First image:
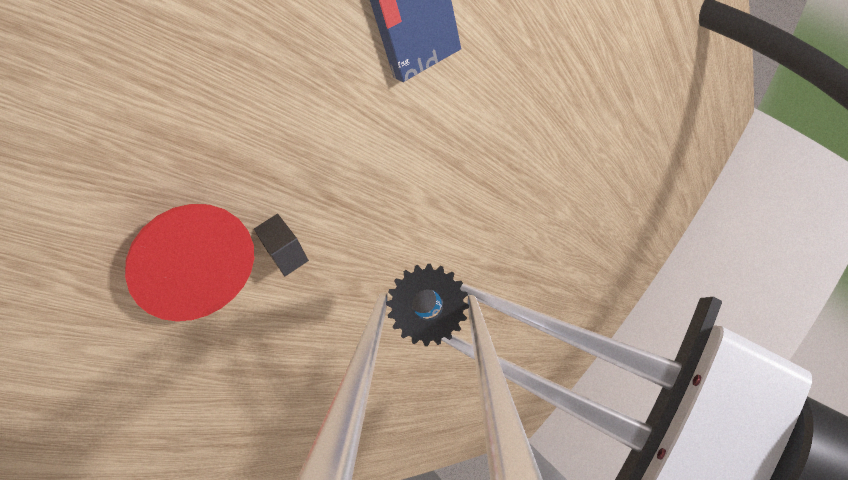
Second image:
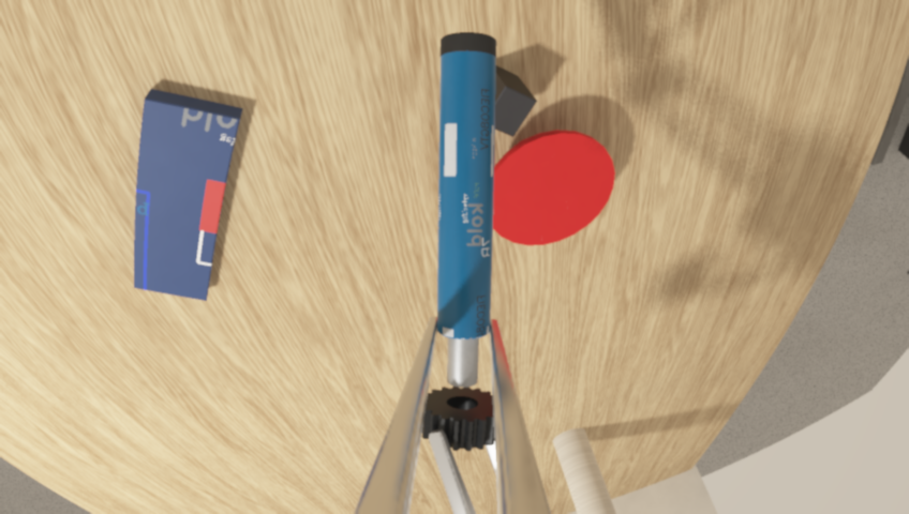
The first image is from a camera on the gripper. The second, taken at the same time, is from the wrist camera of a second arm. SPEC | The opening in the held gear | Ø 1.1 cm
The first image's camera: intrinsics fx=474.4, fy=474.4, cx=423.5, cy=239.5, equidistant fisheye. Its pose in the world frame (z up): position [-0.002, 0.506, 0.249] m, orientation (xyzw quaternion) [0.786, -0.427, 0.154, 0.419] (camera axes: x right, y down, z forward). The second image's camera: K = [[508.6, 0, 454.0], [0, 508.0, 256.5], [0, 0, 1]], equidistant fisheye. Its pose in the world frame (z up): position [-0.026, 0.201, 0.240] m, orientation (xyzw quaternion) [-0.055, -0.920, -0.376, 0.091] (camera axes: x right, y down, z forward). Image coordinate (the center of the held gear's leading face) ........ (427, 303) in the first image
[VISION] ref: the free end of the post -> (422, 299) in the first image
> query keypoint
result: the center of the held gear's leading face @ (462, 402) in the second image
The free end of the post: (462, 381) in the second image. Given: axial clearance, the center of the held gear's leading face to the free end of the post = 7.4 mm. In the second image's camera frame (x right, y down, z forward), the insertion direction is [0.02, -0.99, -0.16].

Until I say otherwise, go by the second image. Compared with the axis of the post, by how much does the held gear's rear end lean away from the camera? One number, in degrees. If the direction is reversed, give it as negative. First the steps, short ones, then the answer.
Leading end at (462, 402)
10 mm back along its center line: (460, 427)
If it were straight, that would be at (461, 427)
The difference has a component of 0.1 px nearer to the camera
At about 1.32 px/mm, that's 0.1 / 1.32 = 0.1 mm
Its rear end leans asin(0.1 / 10) = 1° that way, so its leading end points further from the camera
Answer: -1

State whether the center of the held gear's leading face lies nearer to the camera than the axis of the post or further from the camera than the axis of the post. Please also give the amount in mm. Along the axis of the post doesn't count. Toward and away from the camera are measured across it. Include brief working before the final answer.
Leading end at (462, 402), post at (462, 381)
Gap along the axis ≈ 7.4 mm
Pushed straight on, it lands at (462, 383)
Its miss has a component of 2.3 px nearer to the camera
Scale that way ≈ 1.14 px/mm
Offset = 2.3 / 1.14 = 2.0 mm
Answer: 2.0 mm nearer

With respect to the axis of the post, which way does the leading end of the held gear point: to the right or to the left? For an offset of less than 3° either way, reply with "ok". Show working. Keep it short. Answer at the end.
Leading end at (462, 402)
10 mm back along its center line: (460, 427)
If it were straight, that would be at (461, 427)
The difference has a component of 1.0 px to the left
At about 2.84 px/mm, that's 1.0 / 2.84 = 0.4 mm
Its rear end leans asin(0.4 / 10) = 2° that way, so its leading end points to the right
Answer: ok
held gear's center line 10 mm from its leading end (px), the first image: (427, 304)
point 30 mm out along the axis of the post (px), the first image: (421, 305)
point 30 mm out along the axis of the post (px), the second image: (460, 454)
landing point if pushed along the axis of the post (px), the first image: (427, 302)
